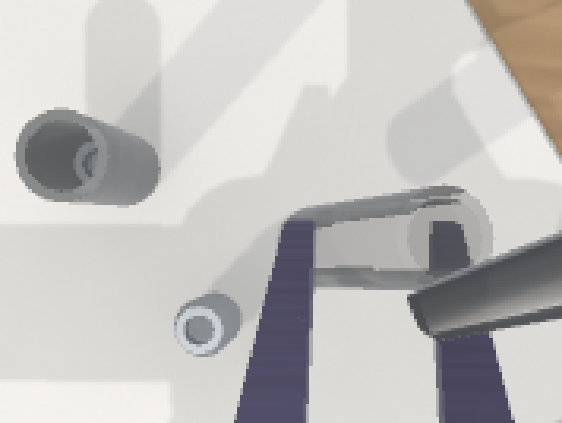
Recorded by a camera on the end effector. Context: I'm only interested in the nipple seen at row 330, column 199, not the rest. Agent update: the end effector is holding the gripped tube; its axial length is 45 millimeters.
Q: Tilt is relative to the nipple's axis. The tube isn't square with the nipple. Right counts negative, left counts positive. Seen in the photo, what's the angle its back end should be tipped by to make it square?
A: 20°
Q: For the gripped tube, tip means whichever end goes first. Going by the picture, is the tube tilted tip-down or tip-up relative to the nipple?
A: tip-down
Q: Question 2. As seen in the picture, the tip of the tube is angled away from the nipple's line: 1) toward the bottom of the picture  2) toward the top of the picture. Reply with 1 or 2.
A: 1
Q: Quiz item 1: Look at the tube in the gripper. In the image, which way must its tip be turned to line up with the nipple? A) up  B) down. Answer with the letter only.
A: A
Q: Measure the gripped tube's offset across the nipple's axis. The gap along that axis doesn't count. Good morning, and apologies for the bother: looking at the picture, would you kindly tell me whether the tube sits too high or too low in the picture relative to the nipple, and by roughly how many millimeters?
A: Too high, by 11.6 mm
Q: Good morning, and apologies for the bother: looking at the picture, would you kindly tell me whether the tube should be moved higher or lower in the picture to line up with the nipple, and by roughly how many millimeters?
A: Lower, by 11.6 mm
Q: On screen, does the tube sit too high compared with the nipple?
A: Yes
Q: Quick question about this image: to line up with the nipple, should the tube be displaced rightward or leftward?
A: It should be displaced leftward.
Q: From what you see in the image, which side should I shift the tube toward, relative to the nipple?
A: The left
